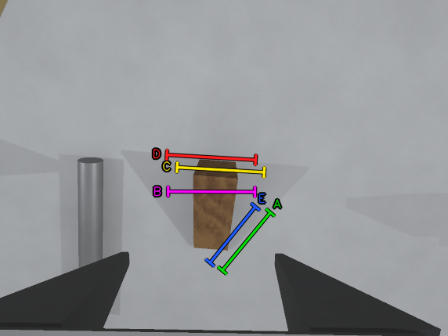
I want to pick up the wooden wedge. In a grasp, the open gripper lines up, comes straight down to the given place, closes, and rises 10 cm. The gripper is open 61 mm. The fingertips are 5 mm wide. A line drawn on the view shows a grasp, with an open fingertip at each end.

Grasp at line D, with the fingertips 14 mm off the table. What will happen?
It's held firmly, and lifts cleanly.
